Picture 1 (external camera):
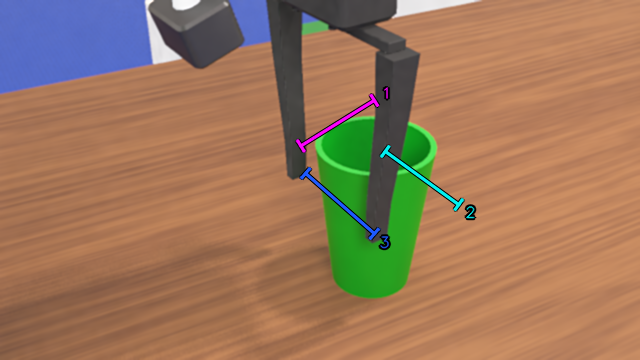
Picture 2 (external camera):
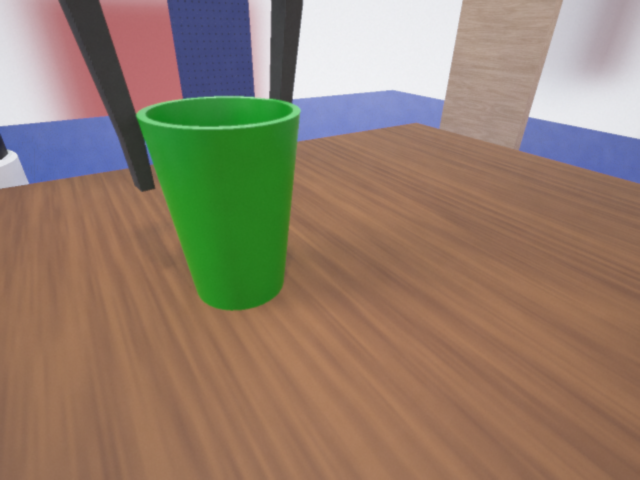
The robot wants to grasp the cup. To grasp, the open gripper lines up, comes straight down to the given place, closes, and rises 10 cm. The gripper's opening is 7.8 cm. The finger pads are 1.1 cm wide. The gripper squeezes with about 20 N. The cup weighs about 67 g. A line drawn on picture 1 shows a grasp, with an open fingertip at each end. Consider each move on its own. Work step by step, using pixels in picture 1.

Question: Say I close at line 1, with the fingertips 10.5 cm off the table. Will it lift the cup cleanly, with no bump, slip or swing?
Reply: Open fingertips: (300, 145) and (374, 100)
Way in: clear.
Between the pads: nothing. They close 0.4 cm short of it.
Answer: No

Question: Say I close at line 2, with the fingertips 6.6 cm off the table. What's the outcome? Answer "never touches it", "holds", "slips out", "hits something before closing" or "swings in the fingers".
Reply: Open fingertips: (385, 151) and (458, 204)
Way in: clear.
The fingers overlap it by 3.6 cm from their tips.
They meet a corner or a slope.
That's too steep for friction to hold.
Answer: slips out
